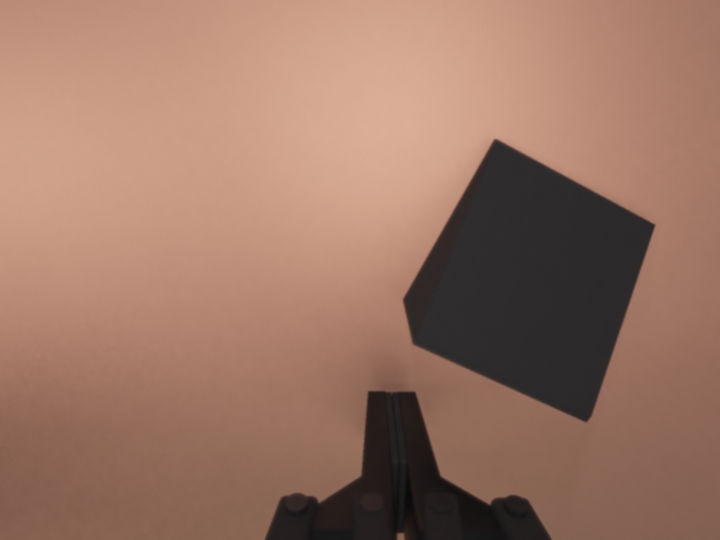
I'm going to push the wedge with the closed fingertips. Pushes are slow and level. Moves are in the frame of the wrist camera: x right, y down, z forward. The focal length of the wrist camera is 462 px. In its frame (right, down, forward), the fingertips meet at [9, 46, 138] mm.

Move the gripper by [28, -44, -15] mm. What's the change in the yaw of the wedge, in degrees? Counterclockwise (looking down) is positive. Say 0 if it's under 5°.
-27

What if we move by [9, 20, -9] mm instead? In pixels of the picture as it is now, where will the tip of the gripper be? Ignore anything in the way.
[424, 504]
